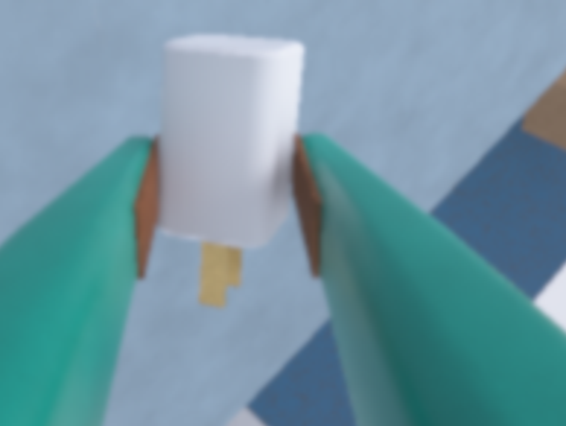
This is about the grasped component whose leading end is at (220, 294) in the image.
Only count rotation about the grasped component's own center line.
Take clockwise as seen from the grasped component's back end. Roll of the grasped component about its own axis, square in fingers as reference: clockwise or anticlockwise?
clockwise
